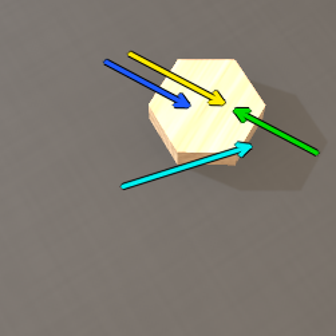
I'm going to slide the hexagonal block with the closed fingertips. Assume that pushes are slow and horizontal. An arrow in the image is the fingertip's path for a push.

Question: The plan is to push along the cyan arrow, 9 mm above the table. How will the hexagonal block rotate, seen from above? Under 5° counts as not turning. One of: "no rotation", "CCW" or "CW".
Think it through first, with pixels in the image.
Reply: The push goes from (123, 186) to (249, 146).
In the image, it goes mostly right.
The center of mass is at (206, 111).
The push's line passes below the center of mass.
Pushing right, below the center of mass, turns it counterclockwise.
Answer: CCW
